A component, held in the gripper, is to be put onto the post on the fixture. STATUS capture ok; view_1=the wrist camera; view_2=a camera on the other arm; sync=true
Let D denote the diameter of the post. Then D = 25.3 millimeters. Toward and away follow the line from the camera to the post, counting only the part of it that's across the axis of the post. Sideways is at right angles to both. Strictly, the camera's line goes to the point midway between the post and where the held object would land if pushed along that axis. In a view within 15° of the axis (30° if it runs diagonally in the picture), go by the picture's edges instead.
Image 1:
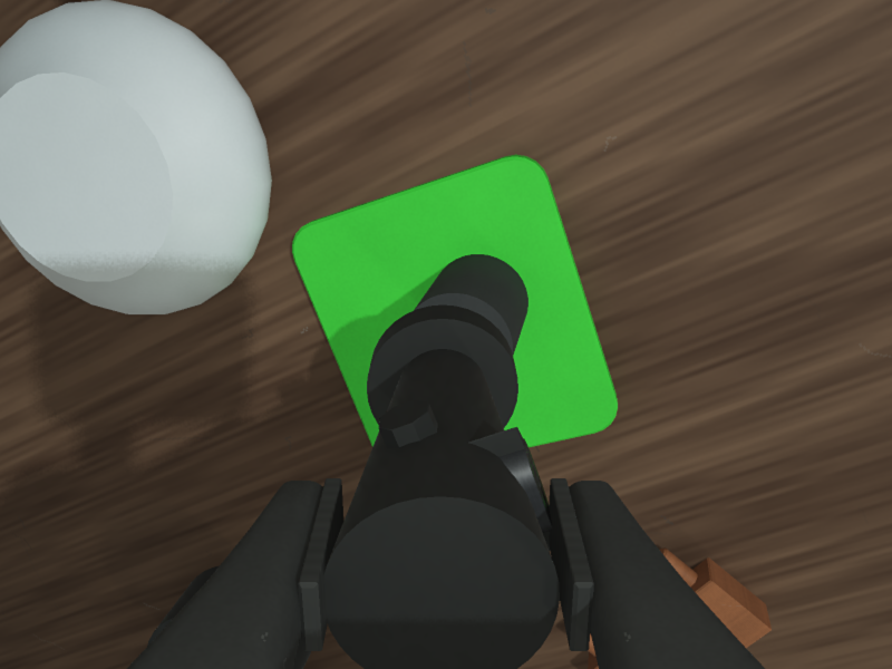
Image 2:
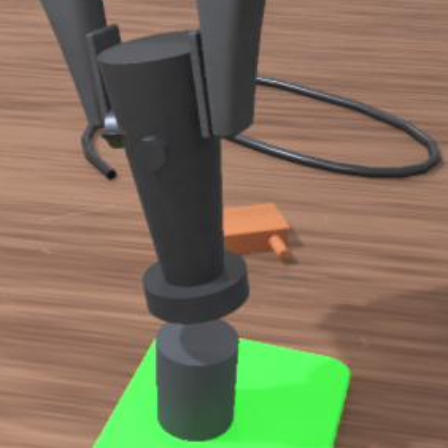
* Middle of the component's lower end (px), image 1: [442, 372]
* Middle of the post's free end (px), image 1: [456, 346]
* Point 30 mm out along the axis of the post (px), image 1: [427, 405]
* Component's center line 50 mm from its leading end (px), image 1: [441, 507]
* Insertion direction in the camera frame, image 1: [0.20, -0.36, 0.91]
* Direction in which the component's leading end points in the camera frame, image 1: [0.00, -0.36, 0.93]
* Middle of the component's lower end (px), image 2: [198, 297]
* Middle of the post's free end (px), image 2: [197, 339]
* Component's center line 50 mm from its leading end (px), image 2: [170, 129]
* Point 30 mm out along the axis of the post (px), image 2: [200, 254]
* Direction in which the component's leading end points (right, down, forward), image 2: [0.17, 0.83, 0.52]
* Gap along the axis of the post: 15.6 mm
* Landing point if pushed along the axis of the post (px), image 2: [196, 339]
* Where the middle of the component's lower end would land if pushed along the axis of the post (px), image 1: [456, 344]

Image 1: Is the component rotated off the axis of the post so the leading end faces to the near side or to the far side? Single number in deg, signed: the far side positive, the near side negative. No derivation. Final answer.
5

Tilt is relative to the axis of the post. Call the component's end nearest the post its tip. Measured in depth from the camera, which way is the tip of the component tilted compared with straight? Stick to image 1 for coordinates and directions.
Away from the camera

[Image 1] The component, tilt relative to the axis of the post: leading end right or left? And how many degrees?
Left, 10°

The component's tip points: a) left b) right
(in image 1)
a

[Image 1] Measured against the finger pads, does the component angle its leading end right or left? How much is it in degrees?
0°

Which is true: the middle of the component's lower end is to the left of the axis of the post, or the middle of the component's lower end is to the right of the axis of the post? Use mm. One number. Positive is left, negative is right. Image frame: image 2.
0.3
